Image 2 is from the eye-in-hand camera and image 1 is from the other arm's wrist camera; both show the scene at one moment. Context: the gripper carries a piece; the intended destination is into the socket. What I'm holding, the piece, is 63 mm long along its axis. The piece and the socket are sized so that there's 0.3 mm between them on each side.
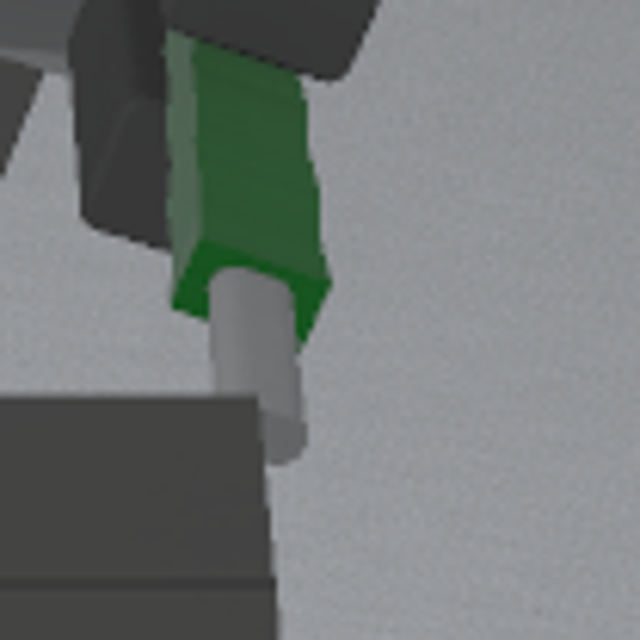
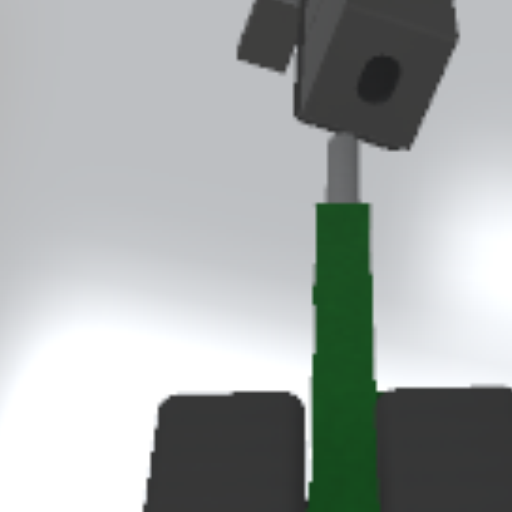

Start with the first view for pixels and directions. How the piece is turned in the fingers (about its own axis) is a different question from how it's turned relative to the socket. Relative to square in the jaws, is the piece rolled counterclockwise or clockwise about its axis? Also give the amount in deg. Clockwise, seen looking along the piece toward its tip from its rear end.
0°

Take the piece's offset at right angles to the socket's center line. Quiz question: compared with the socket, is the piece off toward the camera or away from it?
Toward it

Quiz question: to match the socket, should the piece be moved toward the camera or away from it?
Away from it

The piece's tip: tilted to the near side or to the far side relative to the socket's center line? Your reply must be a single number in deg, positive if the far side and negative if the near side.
0

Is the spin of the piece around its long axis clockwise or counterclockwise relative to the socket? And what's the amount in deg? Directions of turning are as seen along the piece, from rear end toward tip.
21° counterclockwise

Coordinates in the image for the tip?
[261, 435]

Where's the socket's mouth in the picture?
[123, 489]

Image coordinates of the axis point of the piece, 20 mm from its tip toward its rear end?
[245, 234]

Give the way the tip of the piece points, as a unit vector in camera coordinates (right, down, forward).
[-0.01, 0.33, -0.94]

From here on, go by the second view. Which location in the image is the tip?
[343, 153]

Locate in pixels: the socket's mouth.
[378, 80]

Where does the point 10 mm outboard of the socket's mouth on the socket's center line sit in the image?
[381, 138]

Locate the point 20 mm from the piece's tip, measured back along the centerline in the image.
[343, 294]

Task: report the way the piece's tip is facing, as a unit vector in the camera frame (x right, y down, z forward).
[0.00, -0.38, 0.92]

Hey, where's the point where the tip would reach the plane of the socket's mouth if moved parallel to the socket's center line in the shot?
[343, 136]

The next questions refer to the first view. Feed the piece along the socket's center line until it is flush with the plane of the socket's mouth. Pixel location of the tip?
[264, 471]
